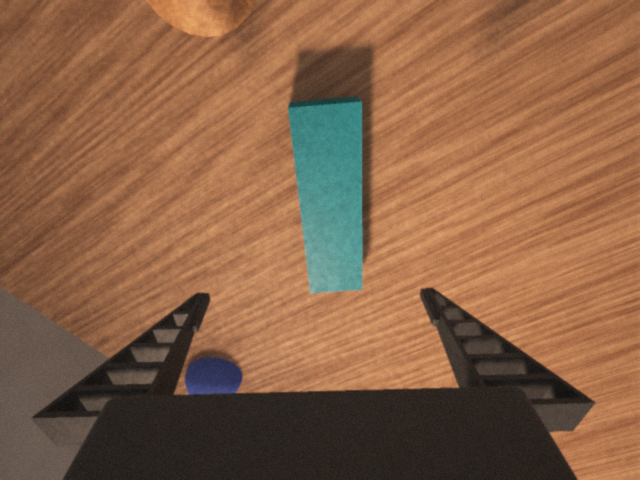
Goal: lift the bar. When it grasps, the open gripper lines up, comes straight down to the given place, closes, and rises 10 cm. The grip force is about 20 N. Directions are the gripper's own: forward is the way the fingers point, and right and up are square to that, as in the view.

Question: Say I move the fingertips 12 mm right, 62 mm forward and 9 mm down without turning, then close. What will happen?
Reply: It's held firmly, and lifts cleanly.
